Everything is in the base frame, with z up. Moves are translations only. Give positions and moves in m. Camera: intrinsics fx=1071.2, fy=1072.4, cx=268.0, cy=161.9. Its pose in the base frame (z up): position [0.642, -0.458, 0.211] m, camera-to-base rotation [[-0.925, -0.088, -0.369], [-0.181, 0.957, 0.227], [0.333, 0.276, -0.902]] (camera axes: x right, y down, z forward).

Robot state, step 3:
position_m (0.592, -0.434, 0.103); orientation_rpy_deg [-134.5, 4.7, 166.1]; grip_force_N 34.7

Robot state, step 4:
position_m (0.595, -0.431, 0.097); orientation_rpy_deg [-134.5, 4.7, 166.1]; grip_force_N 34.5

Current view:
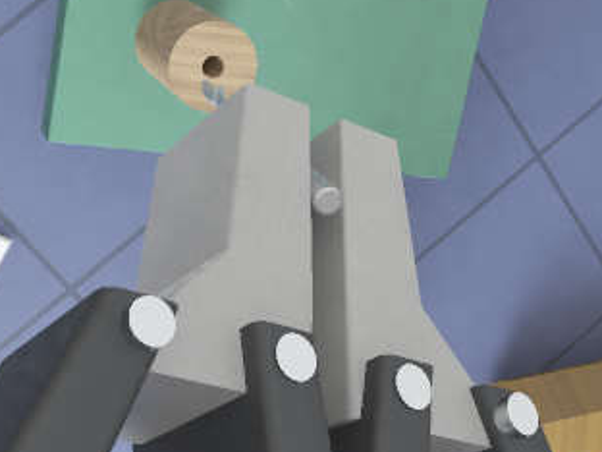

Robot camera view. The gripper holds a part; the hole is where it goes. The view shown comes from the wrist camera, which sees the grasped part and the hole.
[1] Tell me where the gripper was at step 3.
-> (0.592, -0.434, 0.103)
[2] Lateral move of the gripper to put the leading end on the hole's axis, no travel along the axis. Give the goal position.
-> (0.592, -0.433, 0.097)
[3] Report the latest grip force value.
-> 34.5 N
